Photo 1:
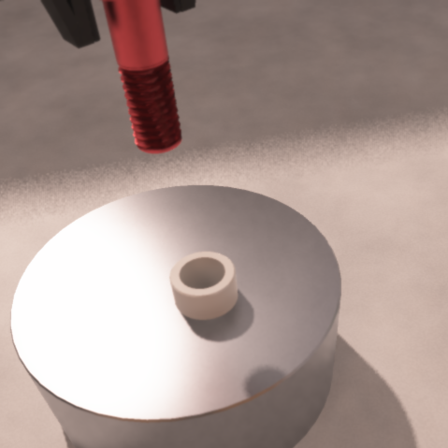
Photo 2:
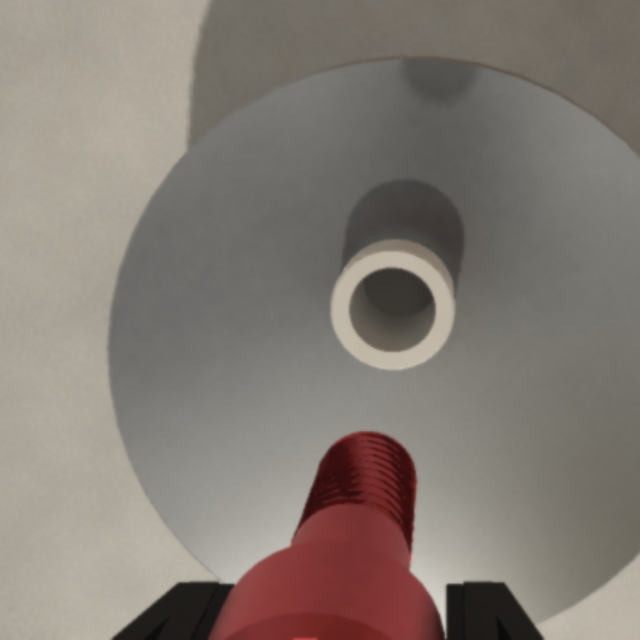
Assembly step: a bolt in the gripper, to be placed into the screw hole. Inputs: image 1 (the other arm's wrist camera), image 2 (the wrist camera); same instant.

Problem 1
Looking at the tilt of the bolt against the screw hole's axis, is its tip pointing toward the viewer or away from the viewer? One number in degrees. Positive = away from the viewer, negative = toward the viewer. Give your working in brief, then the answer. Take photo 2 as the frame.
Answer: If it were straight, the bolt would be seen about 23° from end-on
It's seen about 23° from end-on
Its rear end leans 23 - 23 = 0°
Answer: 0
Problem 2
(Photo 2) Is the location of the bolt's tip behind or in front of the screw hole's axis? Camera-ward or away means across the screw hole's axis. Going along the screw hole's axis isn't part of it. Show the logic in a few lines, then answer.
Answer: Photo 2: tip at (367, 476), screw hole at (392, 310)
Photo 1: tip at (159, 142), screw hole at (202, 272)
Let g be the gap along the axis, d the offset away from photo 2's camera, and s the offset to the right in photo 2
s ≈ 2.0 mm
In photo 2 it looks 19.7 mm out along the axis: 0.23 g + 0.97 d - 0.03 s = 19.7
In photo 1 it looks 33.8 mm out along the axis: 0.74 g + 0.65 d - 0.18 s = 33.8
Solving: g = 35.7 mm, d = 11.9 mm
Answer: behind
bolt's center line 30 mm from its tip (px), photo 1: (132, 9)
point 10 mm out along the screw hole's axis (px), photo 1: (197, 245)
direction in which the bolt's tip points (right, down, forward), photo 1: [0.07, 0.64, 0.76]
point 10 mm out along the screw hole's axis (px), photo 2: (388, 325)
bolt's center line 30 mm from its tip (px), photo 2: (337, 616)
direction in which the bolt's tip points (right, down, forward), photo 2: [0.00, -0.18, 0.98]
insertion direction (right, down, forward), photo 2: [0.00, -0.18, 0.98]
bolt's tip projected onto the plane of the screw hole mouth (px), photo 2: (387, 385)
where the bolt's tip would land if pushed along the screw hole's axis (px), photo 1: (181, 251)
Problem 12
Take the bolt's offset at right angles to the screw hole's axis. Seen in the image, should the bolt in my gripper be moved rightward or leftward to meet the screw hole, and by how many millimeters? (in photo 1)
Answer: Rightward, 4.9 mm
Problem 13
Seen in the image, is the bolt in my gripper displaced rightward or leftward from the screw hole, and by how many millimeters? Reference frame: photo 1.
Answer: Leftward, 4.9 mm
